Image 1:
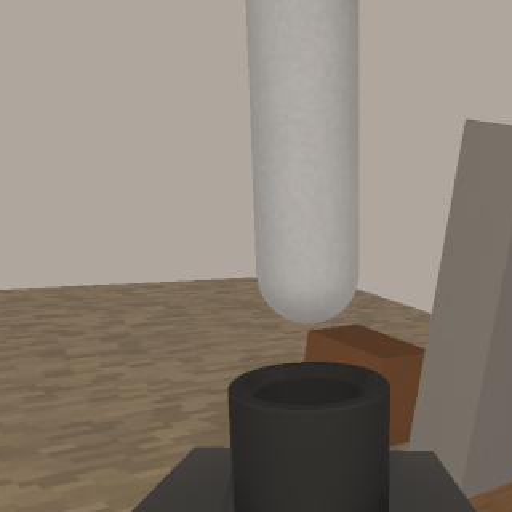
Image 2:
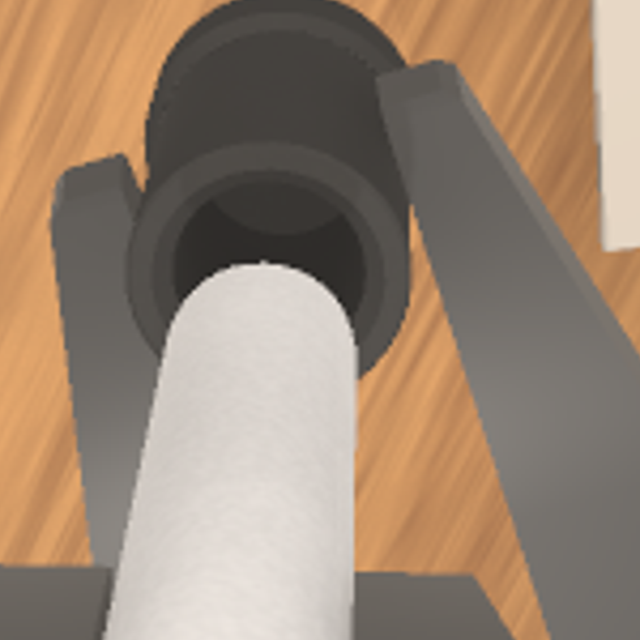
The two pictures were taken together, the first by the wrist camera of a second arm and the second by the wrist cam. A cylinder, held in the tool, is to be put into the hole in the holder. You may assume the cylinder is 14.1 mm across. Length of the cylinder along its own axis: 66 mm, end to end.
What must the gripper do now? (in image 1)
It's lined up and straight, so push it straight in.
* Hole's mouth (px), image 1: (309, 383)
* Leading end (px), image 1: (309, 321)
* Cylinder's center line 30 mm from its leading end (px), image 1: (304, 94)
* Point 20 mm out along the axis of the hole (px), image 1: (305, 243)
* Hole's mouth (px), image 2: (268, 280)
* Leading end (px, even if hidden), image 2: (264, 322)
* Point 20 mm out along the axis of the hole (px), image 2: (257, 383)
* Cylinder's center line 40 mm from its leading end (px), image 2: (236, 577)
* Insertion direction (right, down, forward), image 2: [-0.01, -0.41, 0.91]
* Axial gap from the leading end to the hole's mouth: 0.0090 m
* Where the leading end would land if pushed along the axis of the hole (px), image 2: (269, 277)
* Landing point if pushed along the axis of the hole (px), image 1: (310, 383)
